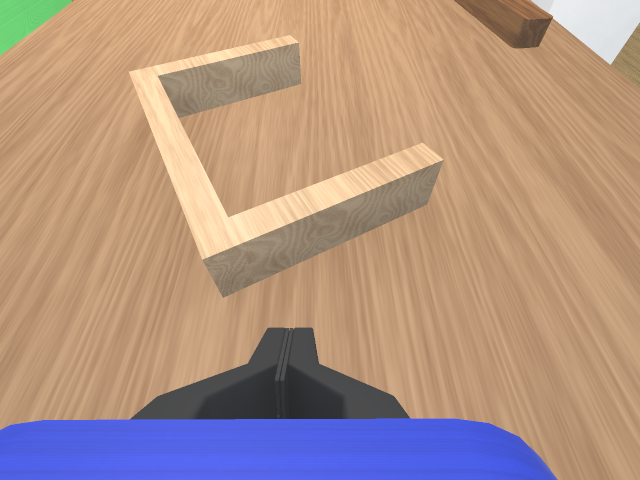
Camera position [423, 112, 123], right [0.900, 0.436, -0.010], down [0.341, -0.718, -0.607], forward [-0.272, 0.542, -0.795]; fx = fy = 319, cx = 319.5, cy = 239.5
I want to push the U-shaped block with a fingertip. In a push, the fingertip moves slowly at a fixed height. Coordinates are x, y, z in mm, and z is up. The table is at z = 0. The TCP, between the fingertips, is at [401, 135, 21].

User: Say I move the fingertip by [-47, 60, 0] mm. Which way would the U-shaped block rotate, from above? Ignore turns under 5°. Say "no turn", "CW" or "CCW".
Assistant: no turn

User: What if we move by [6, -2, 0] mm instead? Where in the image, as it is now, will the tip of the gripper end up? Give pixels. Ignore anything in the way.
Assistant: [304, 377]
